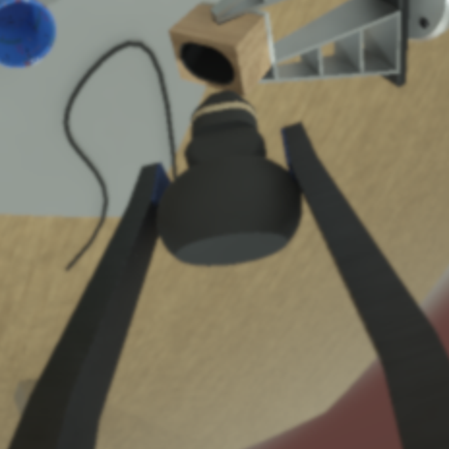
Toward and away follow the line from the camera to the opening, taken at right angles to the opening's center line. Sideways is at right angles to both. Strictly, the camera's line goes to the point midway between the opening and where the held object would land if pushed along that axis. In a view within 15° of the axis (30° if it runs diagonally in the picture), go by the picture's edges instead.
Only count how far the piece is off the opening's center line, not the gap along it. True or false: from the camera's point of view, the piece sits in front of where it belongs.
False

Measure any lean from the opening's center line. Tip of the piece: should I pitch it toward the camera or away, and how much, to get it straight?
Toward, 26.6°

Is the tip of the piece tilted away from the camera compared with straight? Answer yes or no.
yes

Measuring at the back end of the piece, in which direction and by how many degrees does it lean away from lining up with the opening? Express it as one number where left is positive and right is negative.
-23.4°

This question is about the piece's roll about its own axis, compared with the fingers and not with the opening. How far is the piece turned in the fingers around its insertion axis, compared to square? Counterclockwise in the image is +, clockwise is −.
-8.0°

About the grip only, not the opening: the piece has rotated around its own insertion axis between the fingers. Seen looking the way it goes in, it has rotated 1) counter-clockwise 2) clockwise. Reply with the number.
2

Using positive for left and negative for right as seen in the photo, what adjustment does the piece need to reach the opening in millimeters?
+13 mm

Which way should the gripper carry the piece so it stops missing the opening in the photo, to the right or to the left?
It should carry it to the left.

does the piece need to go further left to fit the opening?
yes
